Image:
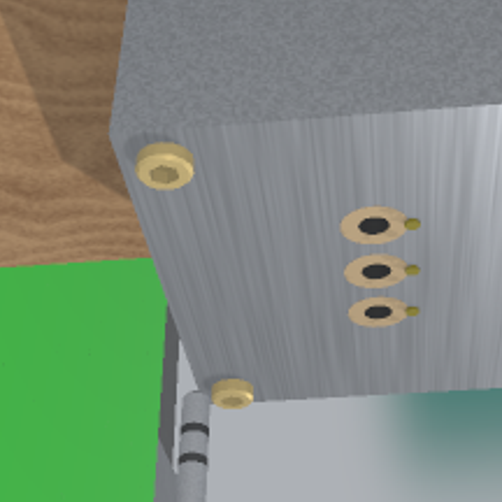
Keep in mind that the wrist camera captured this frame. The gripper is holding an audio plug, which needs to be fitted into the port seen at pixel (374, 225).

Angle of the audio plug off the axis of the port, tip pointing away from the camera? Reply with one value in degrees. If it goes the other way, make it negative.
5.9
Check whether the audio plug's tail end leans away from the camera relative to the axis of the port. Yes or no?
No
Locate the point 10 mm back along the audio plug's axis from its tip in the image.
(191, 480)
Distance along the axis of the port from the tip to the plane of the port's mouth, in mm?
14.1 mm
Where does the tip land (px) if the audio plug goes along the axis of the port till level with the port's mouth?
(201, 289)
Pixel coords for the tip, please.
(196, 395)
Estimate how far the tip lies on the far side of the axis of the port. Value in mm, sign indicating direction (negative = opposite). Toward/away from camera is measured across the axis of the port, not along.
14.6
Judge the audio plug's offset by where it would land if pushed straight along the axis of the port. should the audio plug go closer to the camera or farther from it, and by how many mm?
closer to the camera, 14.6 mm
